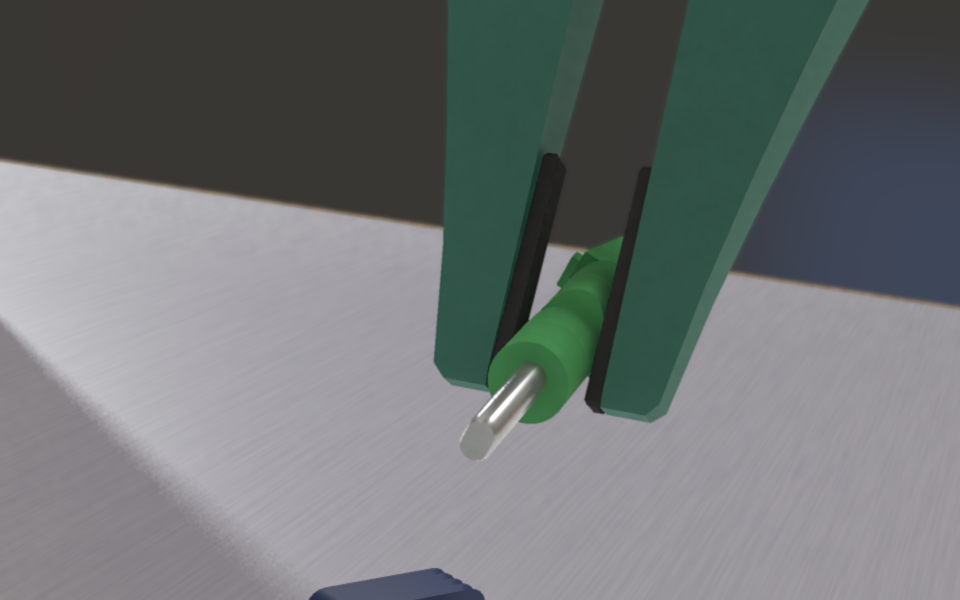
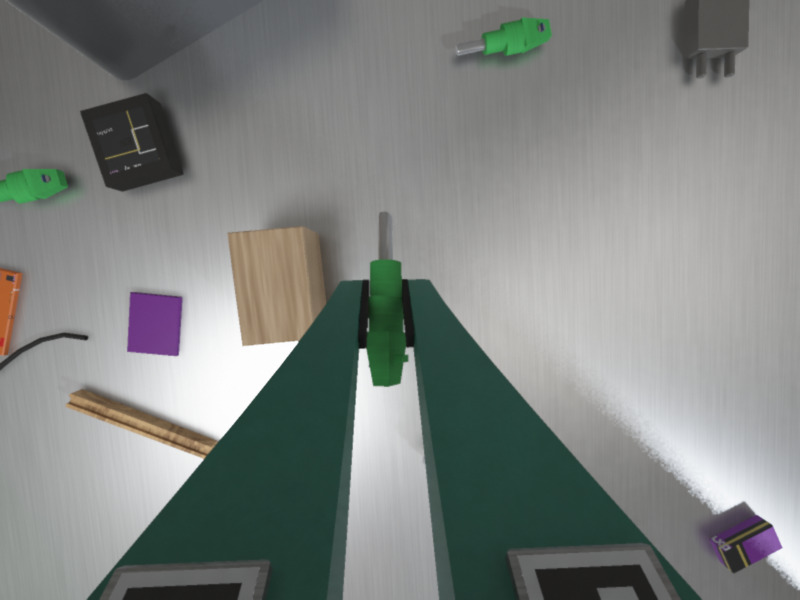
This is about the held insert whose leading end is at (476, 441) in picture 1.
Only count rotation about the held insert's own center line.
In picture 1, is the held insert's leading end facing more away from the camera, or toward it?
toward
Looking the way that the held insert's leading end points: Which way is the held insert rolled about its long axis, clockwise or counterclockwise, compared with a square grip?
counterclockwise
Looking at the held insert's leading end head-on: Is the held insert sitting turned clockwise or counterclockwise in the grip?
clockwise
